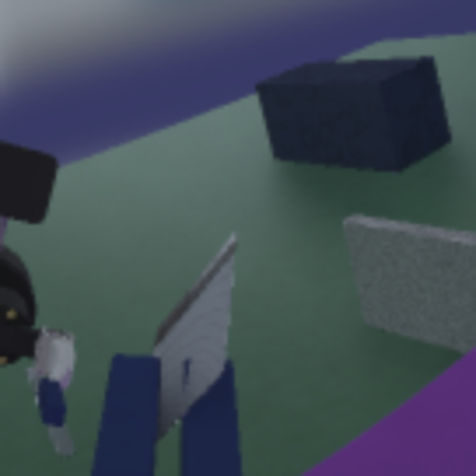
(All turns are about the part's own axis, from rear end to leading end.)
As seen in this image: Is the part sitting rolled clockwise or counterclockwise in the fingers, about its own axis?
Clockwise

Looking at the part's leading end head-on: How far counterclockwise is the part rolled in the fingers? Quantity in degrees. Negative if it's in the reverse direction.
31
